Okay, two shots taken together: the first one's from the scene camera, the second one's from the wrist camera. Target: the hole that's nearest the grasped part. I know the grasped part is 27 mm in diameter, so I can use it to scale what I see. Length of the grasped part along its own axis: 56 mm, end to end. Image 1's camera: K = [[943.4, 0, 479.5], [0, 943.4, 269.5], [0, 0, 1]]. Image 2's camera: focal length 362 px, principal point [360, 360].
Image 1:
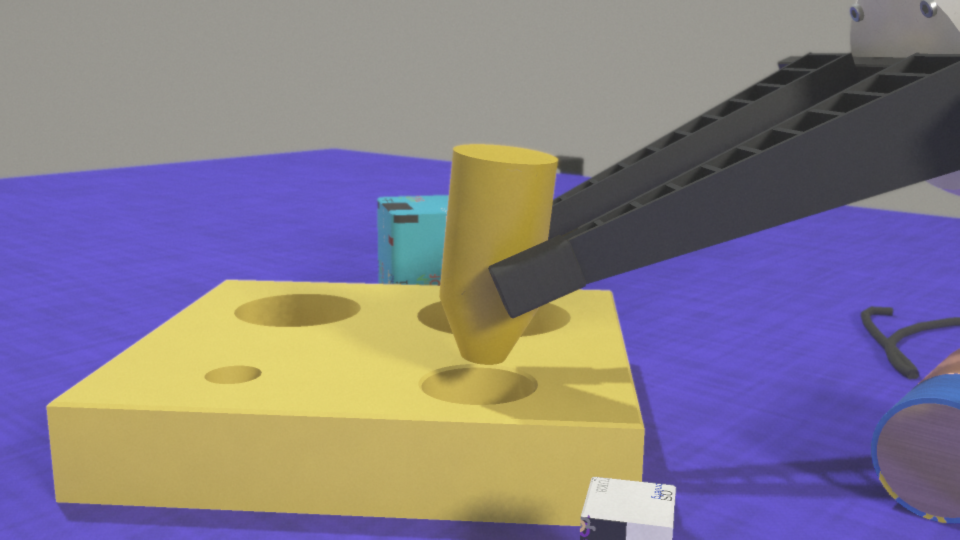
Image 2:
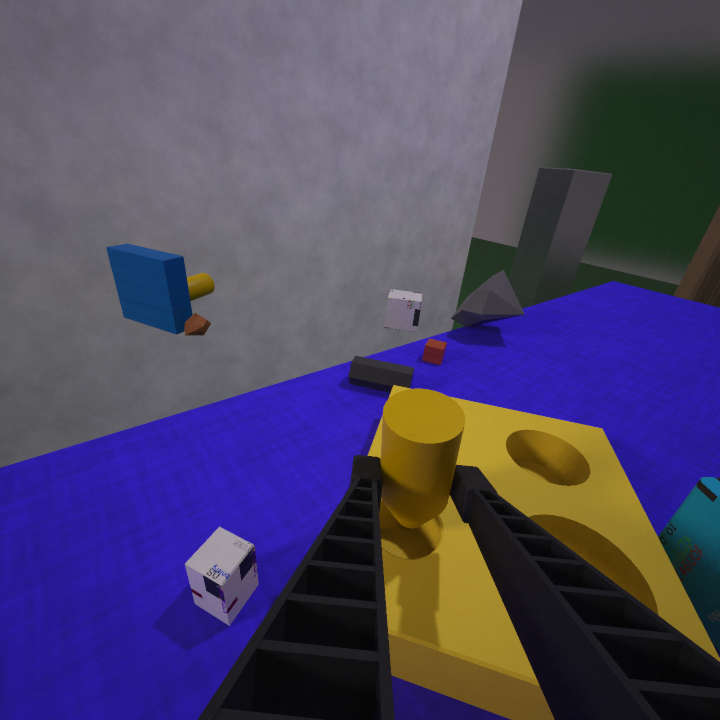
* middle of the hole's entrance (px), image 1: [478, 383]
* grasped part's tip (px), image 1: [483, 356]
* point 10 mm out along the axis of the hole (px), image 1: [478, 348]
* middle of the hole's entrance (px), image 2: [405, 523]
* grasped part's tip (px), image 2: [410, 514]
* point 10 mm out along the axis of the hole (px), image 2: [408, 507]
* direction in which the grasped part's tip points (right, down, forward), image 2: [0.00, 0.84, 0.55]
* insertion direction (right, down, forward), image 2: [-0.08, 0.88, 0.48]
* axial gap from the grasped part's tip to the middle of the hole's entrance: 7 mm
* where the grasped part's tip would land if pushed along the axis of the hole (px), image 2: [407, 526]
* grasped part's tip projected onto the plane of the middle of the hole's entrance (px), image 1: [482, 381]

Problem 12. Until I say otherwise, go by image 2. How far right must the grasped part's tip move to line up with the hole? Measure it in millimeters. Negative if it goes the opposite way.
-1

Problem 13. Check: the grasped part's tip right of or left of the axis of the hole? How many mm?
right, 1 mm

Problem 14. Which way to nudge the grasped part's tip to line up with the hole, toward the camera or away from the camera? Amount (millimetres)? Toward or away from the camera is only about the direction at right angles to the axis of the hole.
away, 1 mm

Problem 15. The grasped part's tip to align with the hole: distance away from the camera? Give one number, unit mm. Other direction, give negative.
1

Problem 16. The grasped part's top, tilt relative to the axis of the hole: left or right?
left

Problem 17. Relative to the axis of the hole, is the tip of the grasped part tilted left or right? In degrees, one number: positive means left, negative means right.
-3

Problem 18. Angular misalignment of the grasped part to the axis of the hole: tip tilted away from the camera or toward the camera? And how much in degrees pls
away, 6°

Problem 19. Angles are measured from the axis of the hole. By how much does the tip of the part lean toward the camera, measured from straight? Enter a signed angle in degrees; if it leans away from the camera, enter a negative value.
-6°

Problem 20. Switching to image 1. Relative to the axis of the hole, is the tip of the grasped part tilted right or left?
left

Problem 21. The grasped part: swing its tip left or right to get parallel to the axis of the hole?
right
